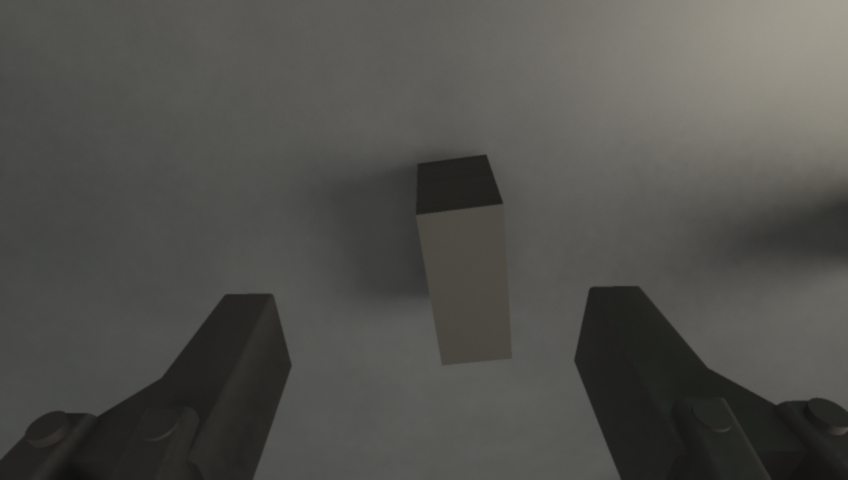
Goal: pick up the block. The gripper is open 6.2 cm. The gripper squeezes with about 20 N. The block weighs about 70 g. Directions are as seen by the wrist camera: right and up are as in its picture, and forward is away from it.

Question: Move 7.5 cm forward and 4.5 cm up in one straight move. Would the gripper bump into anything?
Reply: No

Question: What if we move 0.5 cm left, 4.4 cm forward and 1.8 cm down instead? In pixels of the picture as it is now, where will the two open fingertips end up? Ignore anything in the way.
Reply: [311, 359] and [512, 355]

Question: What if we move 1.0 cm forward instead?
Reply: [296, 323] and [566, 318]

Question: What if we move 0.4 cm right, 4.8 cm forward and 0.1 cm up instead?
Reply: [344, 297] and [539, 293]
